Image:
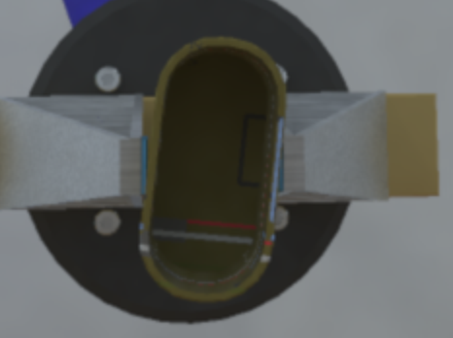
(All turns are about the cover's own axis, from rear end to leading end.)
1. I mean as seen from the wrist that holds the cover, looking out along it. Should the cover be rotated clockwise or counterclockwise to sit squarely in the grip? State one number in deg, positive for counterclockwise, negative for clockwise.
-6
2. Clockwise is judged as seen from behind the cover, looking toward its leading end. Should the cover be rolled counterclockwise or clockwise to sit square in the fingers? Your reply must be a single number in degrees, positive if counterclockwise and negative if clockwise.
-6
